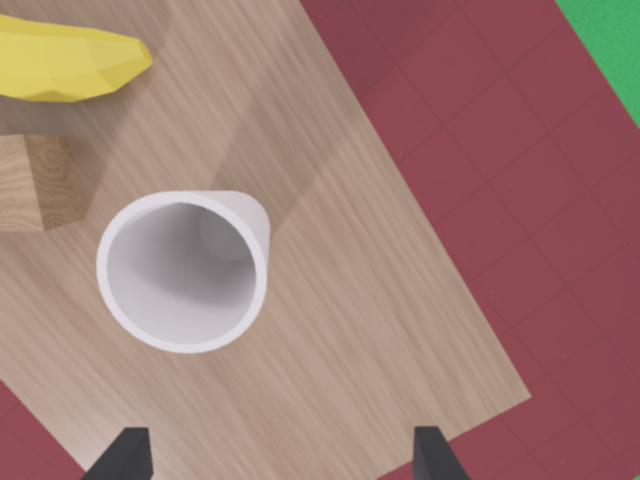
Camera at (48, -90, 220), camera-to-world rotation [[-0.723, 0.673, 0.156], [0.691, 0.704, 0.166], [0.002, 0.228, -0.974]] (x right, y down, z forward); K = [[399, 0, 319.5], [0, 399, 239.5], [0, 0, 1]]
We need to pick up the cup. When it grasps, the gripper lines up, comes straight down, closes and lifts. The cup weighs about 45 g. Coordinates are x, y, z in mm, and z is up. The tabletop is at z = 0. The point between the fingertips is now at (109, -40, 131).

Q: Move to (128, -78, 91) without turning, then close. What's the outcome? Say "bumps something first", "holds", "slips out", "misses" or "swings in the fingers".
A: misses

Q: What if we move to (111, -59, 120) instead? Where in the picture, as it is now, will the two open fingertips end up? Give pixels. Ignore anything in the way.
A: (113, 387) and (358, 386)

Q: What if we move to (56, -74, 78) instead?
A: (238, 194) and (432, 194)

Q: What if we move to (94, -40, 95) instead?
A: (223, 348) and (424, 347)

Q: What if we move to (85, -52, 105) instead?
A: (208, 321) and (428, 320)
